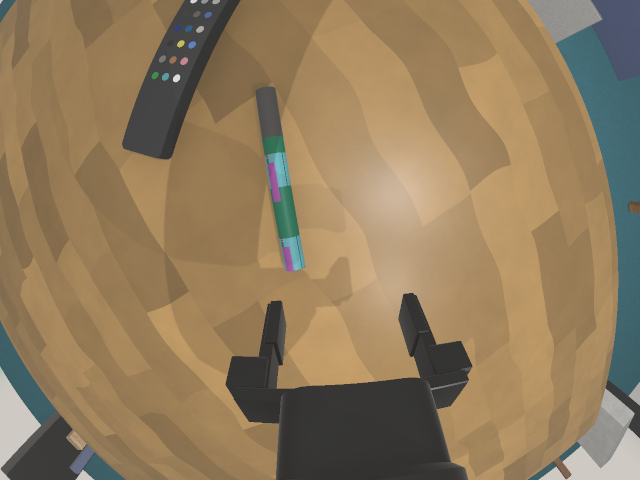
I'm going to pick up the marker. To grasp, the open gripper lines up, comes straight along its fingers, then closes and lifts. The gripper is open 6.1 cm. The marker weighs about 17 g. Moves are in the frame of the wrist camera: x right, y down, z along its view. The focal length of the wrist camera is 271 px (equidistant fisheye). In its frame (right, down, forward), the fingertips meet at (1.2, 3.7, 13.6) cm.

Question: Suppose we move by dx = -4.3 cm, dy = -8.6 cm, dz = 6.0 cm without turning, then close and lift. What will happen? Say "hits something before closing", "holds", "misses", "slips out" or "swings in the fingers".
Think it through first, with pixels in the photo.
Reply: Open fingertips: (239, 177) and (319, 171)
Their height above the table: 0.7 cm
Way in: clear.
The fingers overlap it by 1.3 cm from their tips.
Width at the pads: 1.7 cm
Once gripped, the pads press on it head-on.
Weight: about 17 g
Center of mass: (278, 177)
The pads can hold that.
Answer: holds

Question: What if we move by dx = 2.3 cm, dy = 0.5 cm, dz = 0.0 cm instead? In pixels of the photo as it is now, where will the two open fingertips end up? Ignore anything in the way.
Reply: (329, 323) and (438, 313)

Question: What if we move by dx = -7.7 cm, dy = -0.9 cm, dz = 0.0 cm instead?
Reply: (156, 290) and (253, 290)

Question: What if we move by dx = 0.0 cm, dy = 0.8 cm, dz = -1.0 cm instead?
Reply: (282, 333) and (405, 326)
